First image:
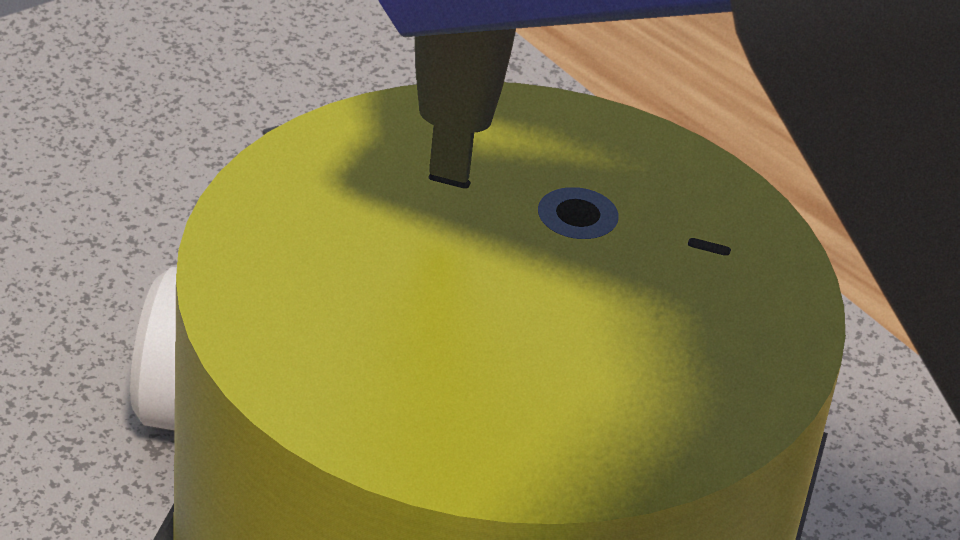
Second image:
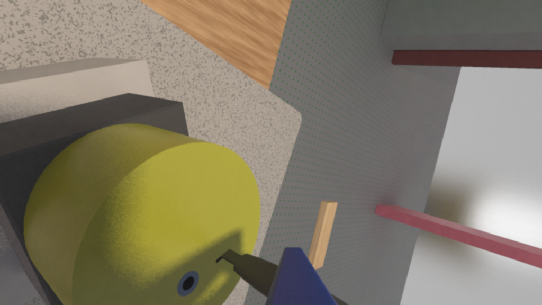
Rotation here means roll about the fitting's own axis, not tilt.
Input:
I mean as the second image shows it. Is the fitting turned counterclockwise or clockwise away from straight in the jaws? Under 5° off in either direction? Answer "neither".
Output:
Counterclockwise
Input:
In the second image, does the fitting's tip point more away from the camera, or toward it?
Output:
Away
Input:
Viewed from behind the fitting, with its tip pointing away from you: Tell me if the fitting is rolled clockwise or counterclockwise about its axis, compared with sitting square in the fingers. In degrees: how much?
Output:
Counterclockwise, 8°
